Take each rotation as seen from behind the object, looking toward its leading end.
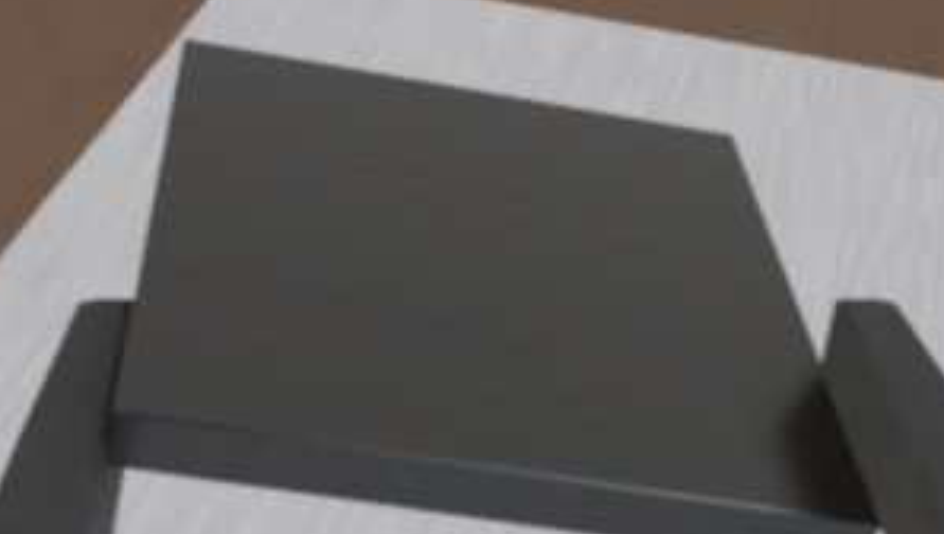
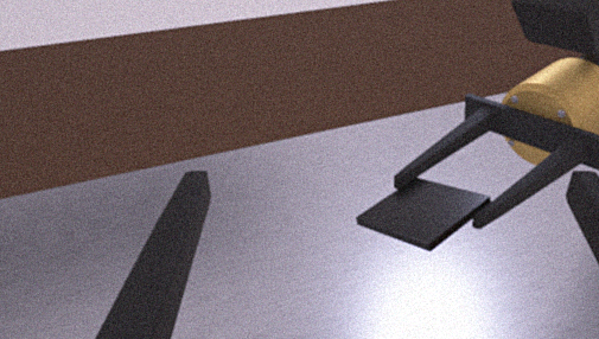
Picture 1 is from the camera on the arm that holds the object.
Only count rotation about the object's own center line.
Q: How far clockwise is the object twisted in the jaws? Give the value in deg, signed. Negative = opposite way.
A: 11.3
